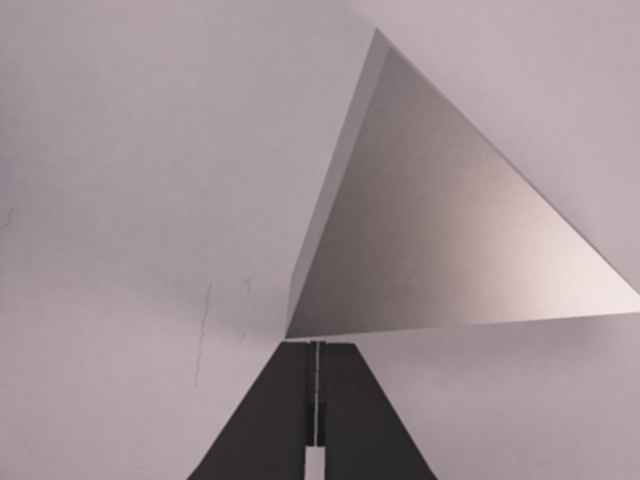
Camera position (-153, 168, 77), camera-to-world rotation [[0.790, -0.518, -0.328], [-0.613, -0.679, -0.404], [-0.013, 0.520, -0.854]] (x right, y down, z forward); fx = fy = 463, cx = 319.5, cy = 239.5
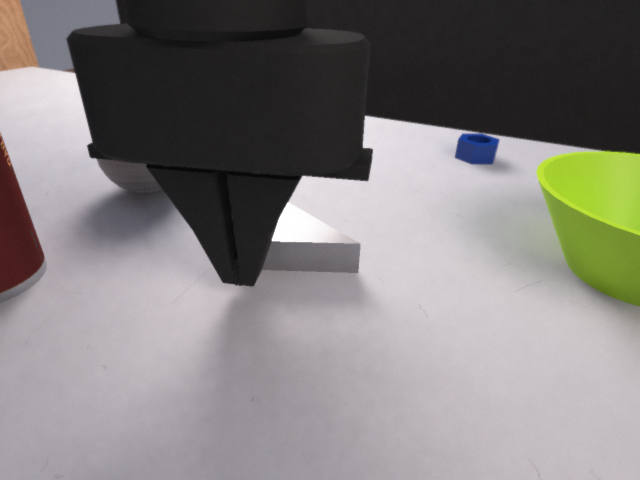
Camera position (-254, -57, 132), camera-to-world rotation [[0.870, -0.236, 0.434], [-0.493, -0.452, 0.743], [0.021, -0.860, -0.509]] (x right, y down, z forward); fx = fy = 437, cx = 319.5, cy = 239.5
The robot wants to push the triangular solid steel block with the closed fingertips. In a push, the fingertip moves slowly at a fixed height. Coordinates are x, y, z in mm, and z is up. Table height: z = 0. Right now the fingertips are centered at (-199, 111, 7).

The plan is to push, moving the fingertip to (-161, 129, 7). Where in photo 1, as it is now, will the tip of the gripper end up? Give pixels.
(431, 201)

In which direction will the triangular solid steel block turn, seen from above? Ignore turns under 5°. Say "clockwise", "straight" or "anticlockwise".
clockwise
